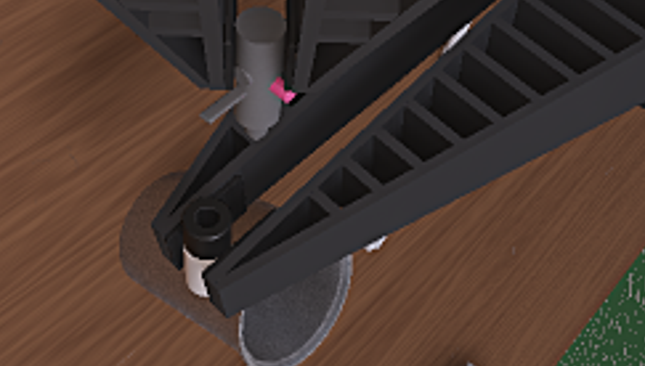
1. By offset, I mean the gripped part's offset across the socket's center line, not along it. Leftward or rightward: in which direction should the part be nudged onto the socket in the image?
Leftward
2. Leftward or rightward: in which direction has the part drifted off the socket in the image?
Rightward
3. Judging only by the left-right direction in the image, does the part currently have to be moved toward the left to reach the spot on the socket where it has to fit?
Yes
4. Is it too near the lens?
No
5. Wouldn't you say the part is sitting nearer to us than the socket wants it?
No
